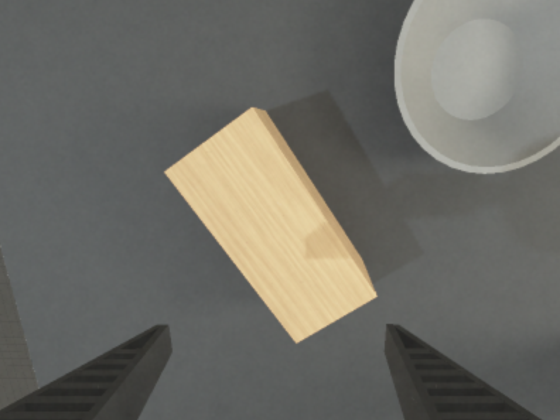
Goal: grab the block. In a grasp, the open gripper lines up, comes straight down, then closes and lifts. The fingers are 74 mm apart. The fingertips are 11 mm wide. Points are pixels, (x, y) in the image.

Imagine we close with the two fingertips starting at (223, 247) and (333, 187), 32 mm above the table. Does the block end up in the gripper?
Yes
